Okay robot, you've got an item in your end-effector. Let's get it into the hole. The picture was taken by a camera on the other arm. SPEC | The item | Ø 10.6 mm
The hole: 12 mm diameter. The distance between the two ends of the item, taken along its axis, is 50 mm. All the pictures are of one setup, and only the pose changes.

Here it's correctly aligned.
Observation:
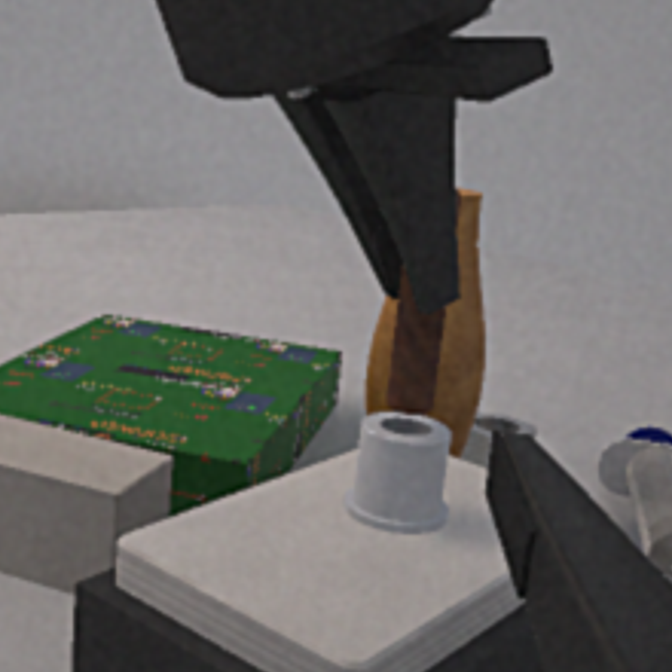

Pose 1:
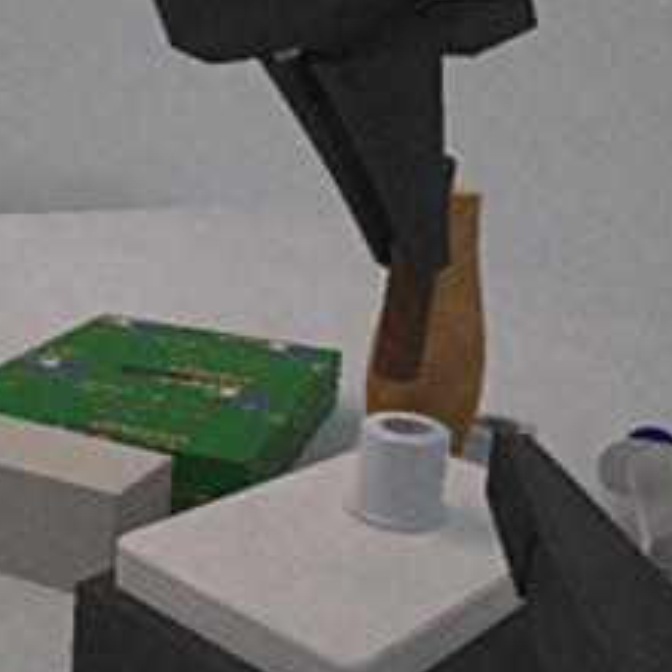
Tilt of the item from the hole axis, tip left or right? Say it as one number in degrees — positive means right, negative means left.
-3

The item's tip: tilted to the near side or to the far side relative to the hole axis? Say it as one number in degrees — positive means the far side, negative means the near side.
0

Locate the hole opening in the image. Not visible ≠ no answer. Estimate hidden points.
(406, 426)

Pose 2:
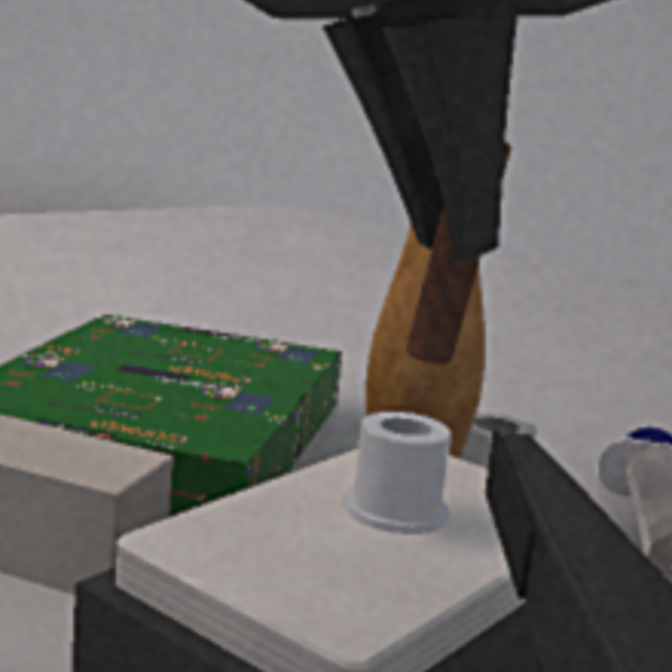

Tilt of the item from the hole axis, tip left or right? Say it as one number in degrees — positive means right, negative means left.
-7

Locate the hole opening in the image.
(406, 426)

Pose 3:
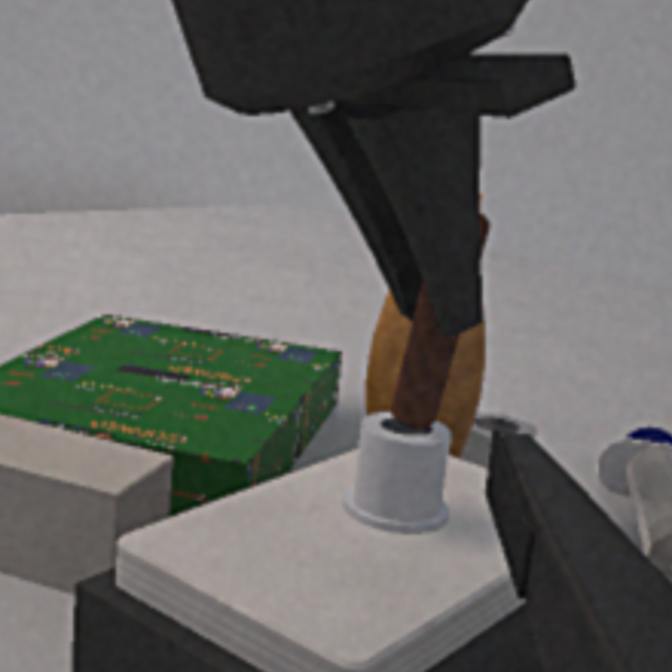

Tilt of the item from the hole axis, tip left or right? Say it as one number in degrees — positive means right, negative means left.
-7

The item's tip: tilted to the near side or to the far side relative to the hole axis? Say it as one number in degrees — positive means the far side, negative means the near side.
11

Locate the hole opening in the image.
(406, 426)

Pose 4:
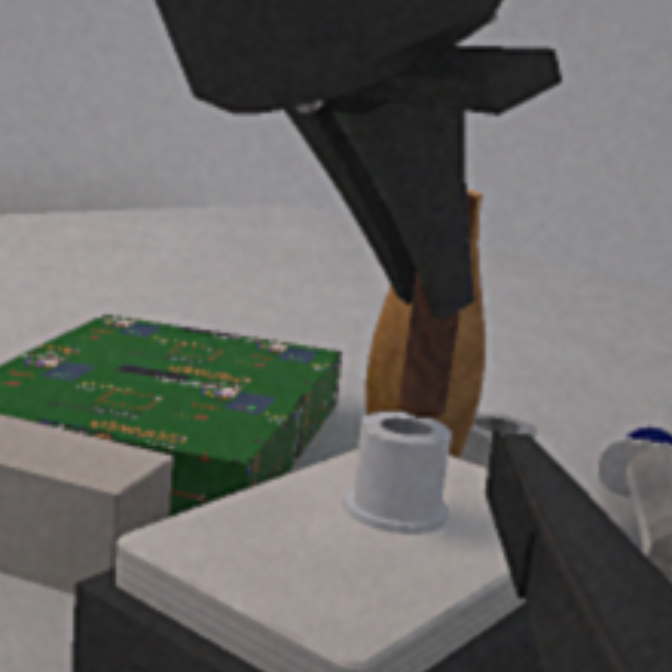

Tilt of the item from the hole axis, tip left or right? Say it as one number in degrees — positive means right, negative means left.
-1

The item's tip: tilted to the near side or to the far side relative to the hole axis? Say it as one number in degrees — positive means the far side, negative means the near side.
1

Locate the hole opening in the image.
(406, 426)
